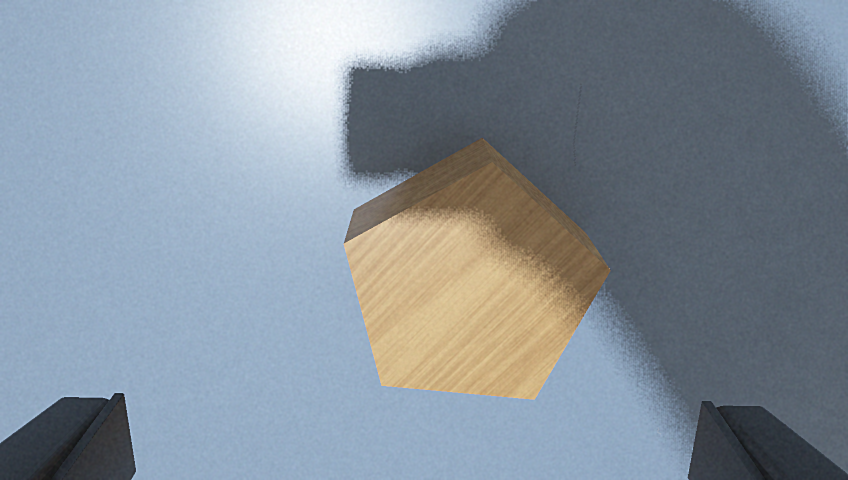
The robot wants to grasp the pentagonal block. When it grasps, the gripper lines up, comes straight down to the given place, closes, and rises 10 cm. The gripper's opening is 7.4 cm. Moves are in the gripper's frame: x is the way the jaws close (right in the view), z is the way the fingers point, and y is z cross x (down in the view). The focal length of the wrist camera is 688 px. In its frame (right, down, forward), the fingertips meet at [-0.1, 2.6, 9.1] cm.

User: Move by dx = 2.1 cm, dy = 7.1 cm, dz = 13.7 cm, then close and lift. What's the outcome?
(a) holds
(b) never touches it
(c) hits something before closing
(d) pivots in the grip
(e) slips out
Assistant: a

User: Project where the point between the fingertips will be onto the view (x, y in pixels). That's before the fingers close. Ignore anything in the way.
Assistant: [474, 366]
